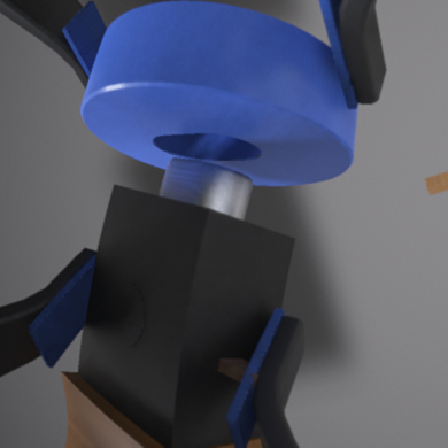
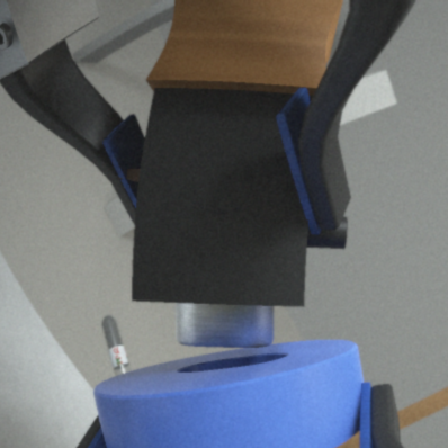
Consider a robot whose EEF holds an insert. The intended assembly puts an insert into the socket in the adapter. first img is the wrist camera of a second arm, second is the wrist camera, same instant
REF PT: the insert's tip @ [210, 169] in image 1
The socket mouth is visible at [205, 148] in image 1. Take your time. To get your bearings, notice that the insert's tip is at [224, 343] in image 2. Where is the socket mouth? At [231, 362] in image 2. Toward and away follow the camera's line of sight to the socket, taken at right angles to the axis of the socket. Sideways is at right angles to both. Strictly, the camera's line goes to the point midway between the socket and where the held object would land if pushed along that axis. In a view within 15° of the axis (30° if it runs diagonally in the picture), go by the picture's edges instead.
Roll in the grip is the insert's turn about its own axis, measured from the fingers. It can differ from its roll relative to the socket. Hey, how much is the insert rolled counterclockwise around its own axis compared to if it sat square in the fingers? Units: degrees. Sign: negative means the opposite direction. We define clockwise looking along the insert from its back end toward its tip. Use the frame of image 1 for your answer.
25
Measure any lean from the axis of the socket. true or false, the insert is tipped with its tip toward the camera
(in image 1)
true
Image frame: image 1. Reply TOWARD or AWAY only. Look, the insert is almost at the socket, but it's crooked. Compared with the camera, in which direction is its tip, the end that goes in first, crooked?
TOWARD
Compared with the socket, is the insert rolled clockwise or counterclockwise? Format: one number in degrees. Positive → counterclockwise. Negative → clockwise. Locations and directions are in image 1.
13
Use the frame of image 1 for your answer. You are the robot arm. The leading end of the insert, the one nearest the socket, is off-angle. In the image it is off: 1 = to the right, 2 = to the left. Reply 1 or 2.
1
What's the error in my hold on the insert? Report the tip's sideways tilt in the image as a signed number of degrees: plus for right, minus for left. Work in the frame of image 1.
8°
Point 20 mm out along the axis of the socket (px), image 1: [193, 235]
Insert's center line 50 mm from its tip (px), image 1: [167, 383]
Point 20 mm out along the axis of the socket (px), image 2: [218, 276]
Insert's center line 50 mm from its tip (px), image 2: [238, 133]
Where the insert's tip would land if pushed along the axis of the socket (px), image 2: [227, 362]
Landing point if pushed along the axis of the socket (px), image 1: [213, 150]
